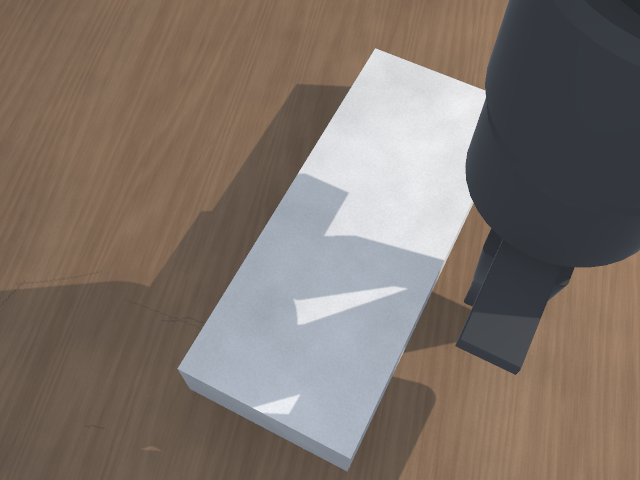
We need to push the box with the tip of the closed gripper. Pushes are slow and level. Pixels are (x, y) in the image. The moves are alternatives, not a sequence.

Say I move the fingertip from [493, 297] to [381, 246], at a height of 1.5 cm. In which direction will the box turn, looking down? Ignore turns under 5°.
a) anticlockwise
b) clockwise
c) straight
c

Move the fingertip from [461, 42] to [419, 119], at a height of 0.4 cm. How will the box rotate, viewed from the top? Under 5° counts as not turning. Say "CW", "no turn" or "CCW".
no turn

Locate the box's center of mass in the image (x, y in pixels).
[362, 238]

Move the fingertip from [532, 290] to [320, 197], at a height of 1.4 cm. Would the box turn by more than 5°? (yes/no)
yes

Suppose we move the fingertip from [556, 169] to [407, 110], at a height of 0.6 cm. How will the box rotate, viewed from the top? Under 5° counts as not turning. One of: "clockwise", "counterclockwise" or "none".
counterclockwise

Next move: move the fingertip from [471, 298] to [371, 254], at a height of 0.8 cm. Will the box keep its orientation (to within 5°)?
Yes.

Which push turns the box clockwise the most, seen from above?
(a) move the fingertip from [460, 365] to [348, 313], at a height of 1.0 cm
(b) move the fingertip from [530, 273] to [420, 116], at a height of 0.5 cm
(a)

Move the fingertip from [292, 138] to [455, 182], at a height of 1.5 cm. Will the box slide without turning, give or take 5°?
No

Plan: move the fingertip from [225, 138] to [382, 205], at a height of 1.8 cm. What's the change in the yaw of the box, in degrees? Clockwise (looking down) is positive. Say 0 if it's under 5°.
18

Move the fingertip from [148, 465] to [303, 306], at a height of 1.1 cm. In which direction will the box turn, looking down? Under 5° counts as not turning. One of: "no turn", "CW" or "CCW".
no turn

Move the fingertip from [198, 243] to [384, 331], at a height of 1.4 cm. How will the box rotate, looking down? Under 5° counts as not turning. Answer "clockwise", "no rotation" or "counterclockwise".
counterclockwise

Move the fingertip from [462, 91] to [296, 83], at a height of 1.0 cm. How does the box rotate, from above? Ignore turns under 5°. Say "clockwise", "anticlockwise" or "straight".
anticlockwise
